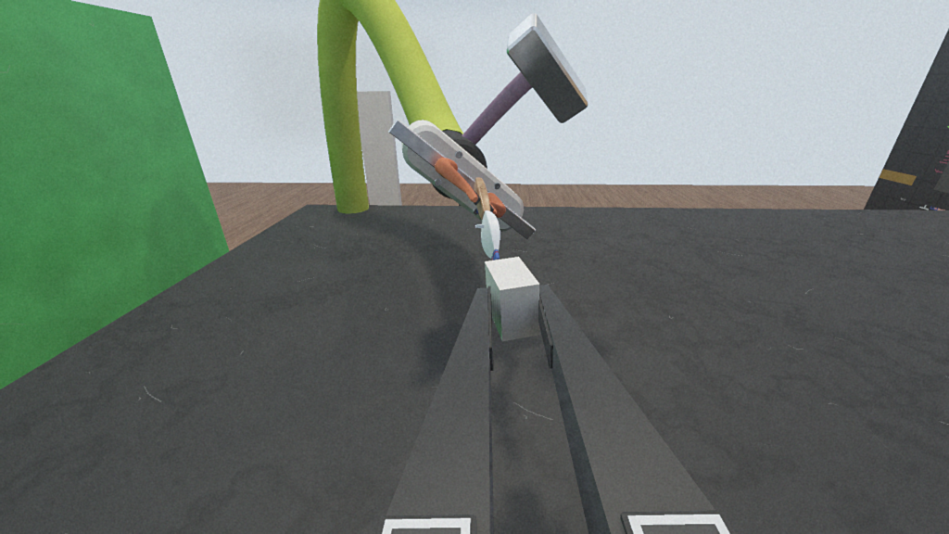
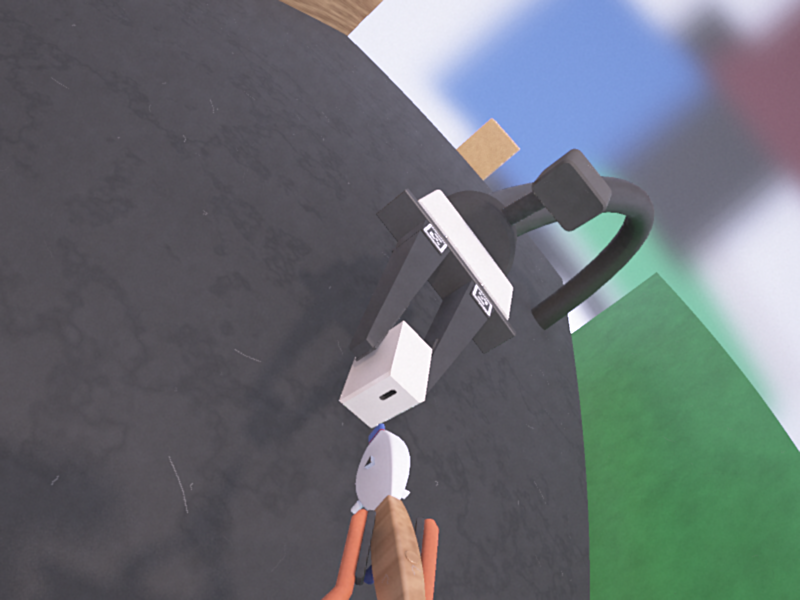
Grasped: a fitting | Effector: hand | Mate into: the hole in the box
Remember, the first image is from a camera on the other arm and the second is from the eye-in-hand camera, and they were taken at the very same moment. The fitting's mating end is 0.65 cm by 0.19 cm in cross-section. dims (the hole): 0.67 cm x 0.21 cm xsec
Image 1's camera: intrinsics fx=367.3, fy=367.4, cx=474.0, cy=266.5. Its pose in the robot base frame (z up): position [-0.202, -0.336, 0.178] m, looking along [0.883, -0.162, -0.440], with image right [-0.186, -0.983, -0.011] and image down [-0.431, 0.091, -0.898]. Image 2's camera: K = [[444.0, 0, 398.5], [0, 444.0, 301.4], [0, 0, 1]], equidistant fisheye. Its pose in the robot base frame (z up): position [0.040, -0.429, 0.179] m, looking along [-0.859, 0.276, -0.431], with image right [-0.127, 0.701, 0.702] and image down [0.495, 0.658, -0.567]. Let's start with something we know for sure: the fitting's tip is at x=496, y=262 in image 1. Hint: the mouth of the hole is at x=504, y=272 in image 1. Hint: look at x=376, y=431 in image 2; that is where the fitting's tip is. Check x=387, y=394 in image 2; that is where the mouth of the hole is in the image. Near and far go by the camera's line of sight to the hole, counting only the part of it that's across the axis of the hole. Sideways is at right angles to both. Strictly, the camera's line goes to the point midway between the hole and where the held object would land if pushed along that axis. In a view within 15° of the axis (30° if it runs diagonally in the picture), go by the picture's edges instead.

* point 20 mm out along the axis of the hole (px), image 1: x=494, y=255
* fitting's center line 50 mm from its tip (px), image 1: x=481, y=198
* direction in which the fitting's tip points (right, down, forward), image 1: [0.13, 0.74, -0.66]
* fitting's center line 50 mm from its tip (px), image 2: x=394, y=556
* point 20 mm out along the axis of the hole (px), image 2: x=375, y=443
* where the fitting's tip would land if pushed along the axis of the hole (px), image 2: x=384, y=396
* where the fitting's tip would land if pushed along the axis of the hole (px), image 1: x=504, y=275

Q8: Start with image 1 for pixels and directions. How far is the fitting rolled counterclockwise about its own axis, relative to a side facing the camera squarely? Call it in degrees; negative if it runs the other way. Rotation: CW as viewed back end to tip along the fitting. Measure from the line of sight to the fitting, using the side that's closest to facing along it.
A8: 23

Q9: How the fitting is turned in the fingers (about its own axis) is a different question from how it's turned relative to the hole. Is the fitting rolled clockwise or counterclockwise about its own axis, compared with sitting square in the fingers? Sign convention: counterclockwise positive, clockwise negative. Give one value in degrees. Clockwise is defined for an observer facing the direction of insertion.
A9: -29

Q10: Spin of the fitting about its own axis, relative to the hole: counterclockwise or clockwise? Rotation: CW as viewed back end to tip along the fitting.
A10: counterclockwise

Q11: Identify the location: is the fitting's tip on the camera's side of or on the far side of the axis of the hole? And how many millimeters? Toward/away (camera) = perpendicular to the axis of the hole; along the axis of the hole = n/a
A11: far side, 1.2 mm

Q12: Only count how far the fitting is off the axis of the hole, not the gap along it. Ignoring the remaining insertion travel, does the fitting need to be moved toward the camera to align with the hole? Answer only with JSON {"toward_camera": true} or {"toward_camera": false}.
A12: {"toward_camera": true}

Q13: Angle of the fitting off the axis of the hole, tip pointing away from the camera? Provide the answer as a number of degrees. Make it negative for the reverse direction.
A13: 20

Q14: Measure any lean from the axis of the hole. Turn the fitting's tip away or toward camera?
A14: toward
